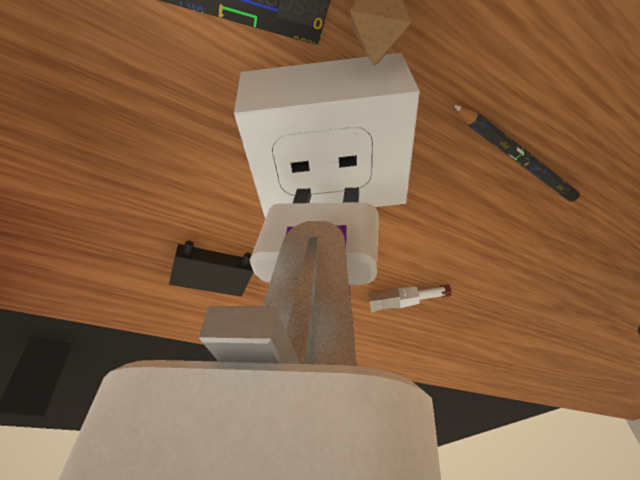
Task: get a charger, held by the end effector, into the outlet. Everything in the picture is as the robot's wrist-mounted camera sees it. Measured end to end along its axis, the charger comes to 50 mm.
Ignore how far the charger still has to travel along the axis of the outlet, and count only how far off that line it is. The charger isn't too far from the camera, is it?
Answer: Yes, it is.
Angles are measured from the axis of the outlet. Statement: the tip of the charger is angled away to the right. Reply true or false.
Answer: true
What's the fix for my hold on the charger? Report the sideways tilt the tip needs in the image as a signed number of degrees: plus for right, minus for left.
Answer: -11°
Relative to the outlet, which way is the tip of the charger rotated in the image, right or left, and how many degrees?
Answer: Right, 11 degrees
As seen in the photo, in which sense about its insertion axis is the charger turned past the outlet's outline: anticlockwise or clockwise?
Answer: anticlockwise
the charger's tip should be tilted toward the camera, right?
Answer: yes
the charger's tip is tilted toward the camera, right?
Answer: no
